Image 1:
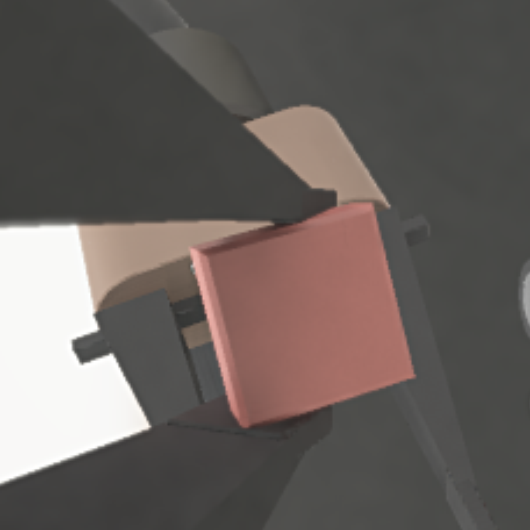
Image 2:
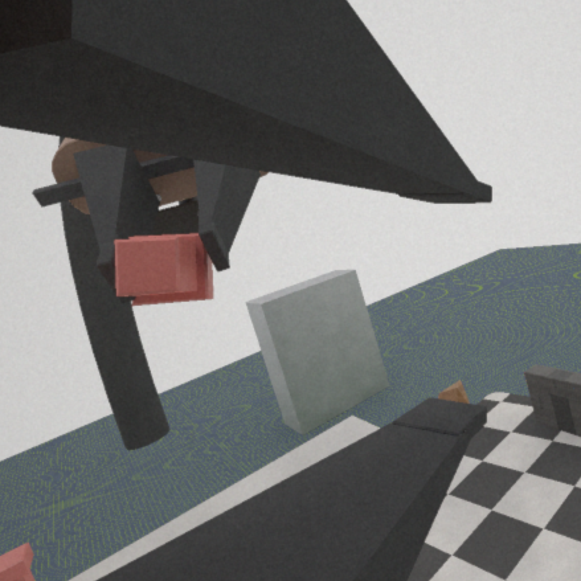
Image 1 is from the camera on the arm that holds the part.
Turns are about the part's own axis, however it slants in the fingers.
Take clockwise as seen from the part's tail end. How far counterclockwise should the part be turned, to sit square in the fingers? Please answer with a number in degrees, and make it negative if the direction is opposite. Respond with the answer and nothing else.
-16

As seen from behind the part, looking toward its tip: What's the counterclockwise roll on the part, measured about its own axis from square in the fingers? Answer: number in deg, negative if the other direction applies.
16

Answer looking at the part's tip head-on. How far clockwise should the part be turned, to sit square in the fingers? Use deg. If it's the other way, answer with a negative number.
-16

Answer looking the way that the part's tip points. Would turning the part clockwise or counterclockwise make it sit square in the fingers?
Clockwise
